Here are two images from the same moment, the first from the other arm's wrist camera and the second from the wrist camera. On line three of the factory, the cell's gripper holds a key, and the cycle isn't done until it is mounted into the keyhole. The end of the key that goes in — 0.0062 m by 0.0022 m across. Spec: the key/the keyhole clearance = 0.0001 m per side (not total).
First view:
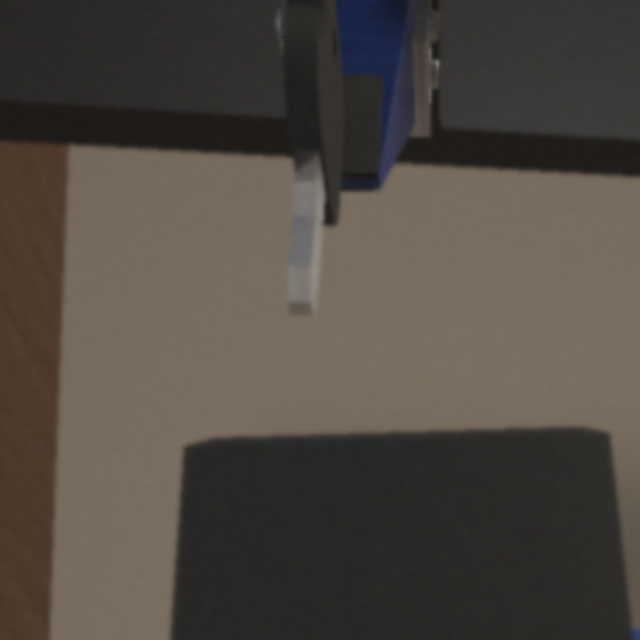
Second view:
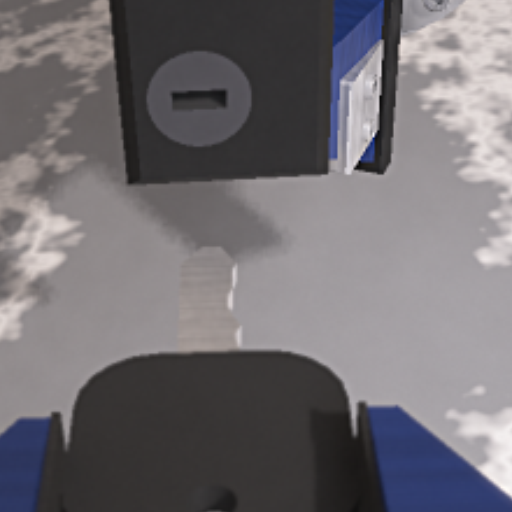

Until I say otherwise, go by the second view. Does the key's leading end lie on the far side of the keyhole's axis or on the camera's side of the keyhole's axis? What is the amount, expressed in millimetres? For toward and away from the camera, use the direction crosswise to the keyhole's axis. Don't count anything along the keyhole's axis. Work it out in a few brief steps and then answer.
The second view: leading end at [211, 255], keyhole at [199, 100]
The first view: leading end at [300, 308], keyhole at [364, 520]
Let g be the gap along the axis, d the offset away from the second view's camera, and s the offset to the right in the second view
s ≈ -0.2 mm
In the second view it looks 16.0 mm out along the axis: 0.47 g + 0.88 d = 16.0
In the first view it looks 20.0 mm out along the axis: 0.88 g - 0.02 d + 0.47 s = 20.0
Solving: g = 23.0 mm, d = 5.9 mm
=> Far side, 5.9 mm
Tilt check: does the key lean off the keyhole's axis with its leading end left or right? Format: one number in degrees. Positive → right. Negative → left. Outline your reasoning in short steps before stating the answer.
Leading end at [211, 255]
30 mm back along its center line: [212, 454]
If it were straight, that would be at [228, 462]
The difference has a component of 15.9 px left
At about 11.89 px/mm, that's 15.9 / 11.89 = 1.3 mm
Its back end leans asin(1.3 / 30) = 2° that way, so its leading end points right
=> 2
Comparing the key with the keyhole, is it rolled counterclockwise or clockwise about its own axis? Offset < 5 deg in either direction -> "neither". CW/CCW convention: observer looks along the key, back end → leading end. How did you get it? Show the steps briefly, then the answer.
Across its leading end, its midline runs from [202, 256] to [220, 255]
Matched to the keyhole, that would run from [202, 256] to [220, 255]
So it's rolled about 0°
=> neither
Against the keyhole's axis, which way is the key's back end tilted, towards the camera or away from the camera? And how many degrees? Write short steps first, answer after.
Leading end at [211, 255]
30 mm back along its center line: [212, 454]
If it were straight, that would be at [228, 462]
The difference has a component of 9.0 px towards the camera
At about 8.31 px/mm, that's 9.0 / 8.31 = 1.1 mm
Its back end leans asin(1.1 / 30) = 2° that way, so its leading end points away from the camera
=> Towards, 2 deg
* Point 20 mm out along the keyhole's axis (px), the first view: [363, 331]
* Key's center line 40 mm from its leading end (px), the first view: [321, 28]
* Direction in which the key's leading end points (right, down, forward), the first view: [0.01, 0.88, -0.47]
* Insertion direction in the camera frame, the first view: [0.04, 0.90, -0.42]
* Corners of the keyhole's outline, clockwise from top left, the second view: [171, 91], [226, 89], [227, 108], [172, 110]
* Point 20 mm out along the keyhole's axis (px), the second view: [207, 192]
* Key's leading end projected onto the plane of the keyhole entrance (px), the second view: [201, 145]
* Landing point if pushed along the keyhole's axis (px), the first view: [295, 522]
